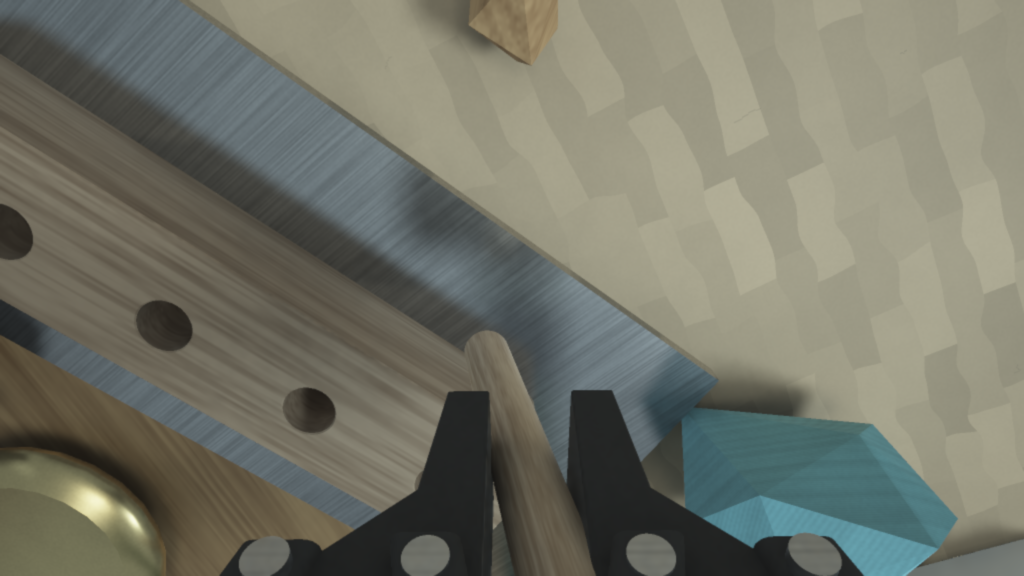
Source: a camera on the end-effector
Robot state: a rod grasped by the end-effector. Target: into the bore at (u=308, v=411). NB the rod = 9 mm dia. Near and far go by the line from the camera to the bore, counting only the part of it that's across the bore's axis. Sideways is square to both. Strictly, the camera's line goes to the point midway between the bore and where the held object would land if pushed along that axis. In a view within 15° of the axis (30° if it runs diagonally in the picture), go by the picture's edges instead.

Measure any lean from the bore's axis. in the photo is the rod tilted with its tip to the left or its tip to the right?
left
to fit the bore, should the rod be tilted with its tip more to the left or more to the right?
right
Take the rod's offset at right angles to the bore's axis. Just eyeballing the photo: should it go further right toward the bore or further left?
It should go further left.
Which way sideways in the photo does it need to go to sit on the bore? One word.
left
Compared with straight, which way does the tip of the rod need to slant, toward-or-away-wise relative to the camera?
Toward the camera
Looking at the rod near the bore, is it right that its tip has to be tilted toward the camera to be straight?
Yes
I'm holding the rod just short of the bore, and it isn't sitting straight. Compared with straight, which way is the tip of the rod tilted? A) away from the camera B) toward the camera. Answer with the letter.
A
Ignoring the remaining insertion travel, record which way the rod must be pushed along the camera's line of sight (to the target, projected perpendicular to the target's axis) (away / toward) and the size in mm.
Away, 32.2 mm
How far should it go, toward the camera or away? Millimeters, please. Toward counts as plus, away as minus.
-32.2 mm
